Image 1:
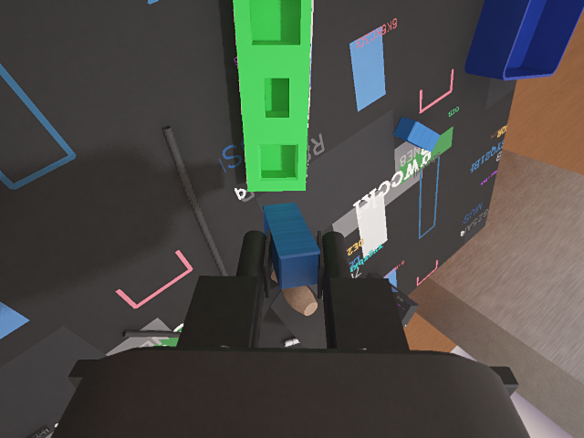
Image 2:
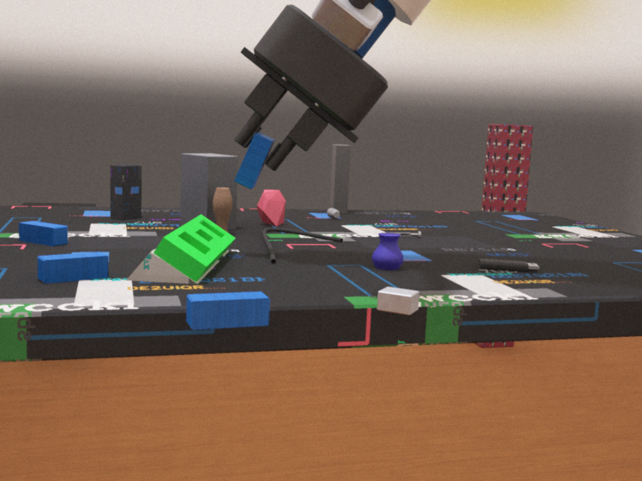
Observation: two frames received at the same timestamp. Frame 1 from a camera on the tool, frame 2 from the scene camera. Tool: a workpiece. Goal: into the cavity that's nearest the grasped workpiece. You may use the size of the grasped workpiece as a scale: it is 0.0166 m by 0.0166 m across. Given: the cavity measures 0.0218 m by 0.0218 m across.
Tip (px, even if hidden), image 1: [279, 217]
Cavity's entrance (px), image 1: [278, 162]
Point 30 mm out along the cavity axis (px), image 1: [278, 186]
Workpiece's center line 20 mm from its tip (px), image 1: [287, 237]
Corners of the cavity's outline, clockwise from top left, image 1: [259, 146], [296, 145], [295, 178], [261, 179]
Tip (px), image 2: [244, 184]
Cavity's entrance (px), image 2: [213, 228]
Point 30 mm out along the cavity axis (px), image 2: [232, 200]
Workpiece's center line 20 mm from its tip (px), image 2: [253, 163]
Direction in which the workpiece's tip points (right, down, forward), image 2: [-0.42, 0.87, 0.25]
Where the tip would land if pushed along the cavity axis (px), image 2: [215, 227]
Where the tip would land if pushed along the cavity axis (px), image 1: [278, 176]
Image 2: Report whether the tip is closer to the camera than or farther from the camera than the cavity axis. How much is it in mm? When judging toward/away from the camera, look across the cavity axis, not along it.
9.3 mm farther
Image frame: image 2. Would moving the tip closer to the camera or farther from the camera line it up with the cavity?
Closer
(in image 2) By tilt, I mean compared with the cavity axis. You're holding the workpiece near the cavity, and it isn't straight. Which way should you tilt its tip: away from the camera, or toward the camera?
toward
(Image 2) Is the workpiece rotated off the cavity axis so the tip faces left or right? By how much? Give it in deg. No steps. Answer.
10° right
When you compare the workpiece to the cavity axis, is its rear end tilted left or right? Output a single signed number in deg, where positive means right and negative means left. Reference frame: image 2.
-10
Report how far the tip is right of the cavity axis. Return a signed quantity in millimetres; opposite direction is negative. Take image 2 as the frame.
0.7
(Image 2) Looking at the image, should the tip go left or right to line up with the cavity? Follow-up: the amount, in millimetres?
0.7 mm left
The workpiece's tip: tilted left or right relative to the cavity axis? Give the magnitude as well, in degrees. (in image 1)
10° left
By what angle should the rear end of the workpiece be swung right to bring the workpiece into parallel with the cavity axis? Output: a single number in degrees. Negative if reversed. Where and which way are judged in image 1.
-10
